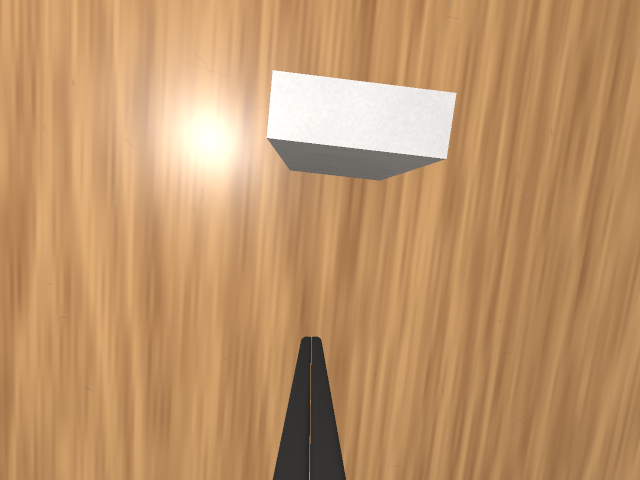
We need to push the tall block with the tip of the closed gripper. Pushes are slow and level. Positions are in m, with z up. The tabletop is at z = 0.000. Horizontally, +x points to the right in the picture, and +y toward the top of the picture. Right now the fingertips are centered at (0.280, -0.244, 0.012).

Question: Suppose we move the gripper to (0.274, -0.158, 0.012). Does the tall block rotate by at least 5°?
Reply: Yes

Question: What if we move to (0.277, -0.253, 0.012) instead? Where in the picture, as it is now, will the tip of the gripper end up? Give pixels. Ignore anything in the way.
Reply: (303, 363)
